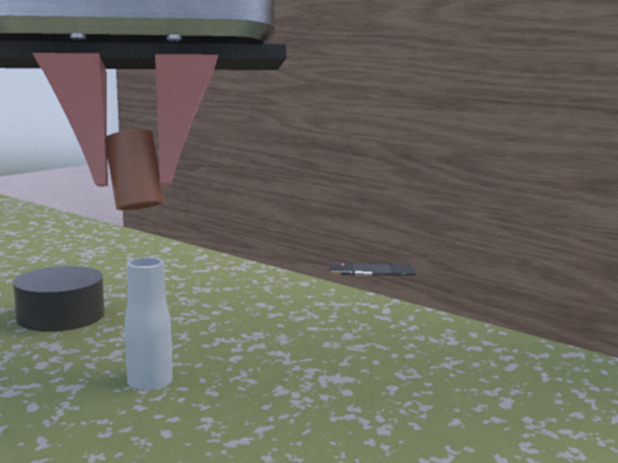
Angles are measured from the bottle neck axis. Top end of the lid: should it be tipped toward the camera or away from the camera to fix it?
toward
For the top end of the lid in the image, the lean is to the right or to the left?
left
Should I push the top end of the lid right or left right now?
Right
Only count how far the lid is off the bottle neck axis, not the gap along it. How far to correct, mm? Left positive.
-1.1 mm
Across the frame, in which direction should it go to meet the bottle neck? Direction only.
right
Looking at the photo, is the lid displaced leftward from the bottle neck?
Yes
